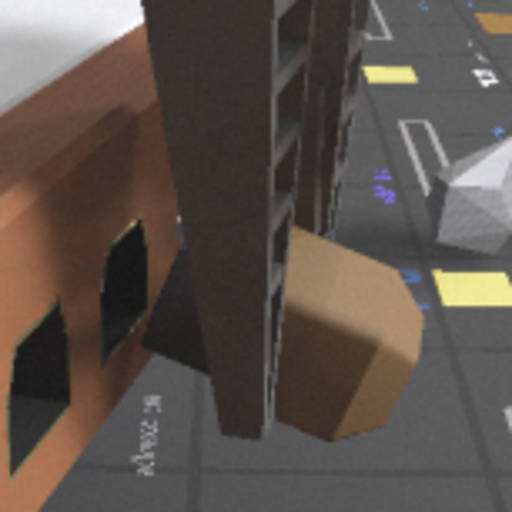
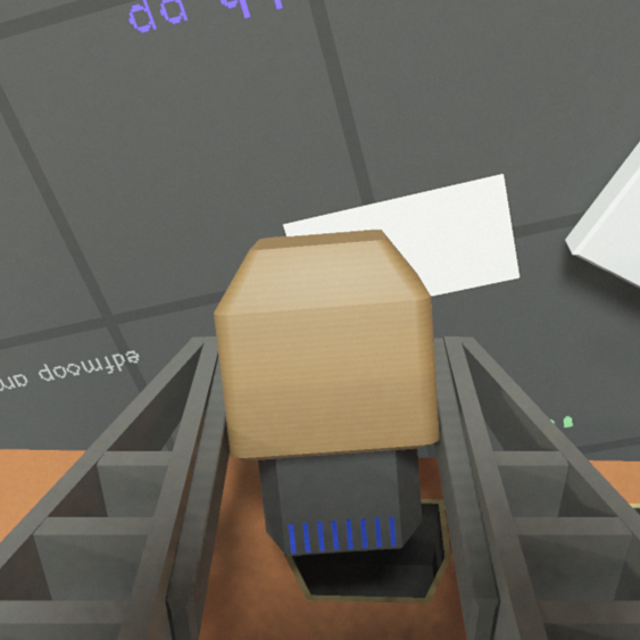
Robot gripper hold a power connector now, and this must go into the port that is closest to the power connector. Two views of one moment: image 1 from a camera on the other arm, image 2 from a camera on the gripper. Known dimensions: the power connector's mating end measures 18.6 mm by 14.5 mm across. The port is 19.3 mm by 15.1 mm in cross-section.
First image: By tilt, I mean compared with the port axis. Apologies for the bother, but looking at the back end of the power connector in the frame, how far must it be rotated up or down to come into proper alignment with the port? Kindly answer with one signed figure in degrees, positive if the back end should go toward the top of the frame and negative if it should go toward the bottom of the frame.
+16.0°

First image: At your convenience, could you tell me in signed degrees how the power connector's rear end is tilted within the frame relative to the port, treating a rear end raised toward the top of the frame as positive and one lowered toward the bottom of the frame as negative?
-16.0°

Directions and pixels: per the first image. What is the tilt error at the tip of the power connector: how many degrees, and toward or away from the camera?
13.4° toward the camera

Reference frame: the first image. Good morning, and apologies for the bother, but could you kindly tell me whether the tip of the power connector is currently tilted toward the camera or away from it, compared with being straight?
Toward

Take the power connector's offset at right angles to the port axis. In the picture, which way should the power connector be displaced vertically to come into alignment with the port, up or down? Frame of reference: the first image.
Down

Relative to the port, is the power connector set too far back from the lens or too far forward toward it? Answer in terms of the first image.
Too far back from the lens, 2 mm.
